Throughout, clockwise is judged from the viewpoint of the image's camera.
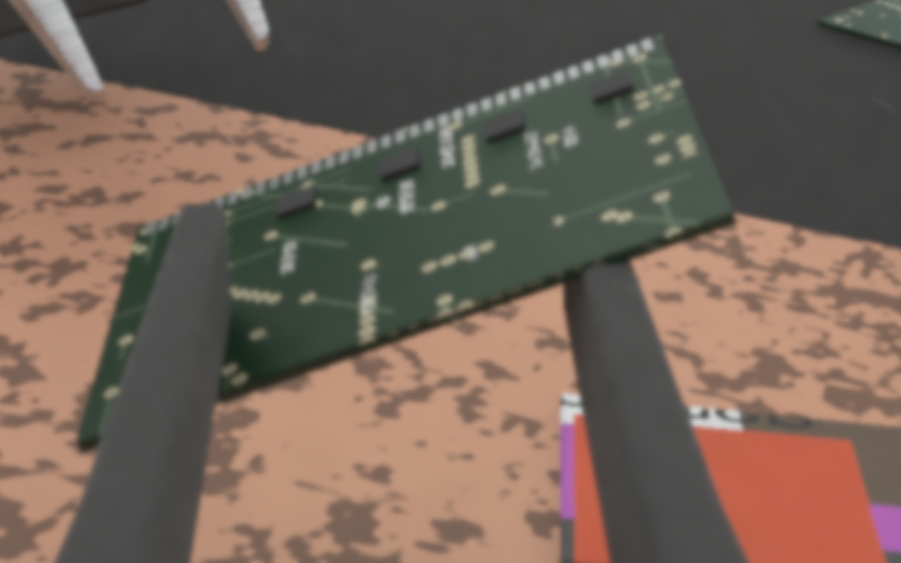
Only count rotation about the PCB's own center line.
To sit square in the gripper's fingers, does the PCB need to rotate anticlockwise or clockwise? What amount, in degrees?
21 degrees clockwise
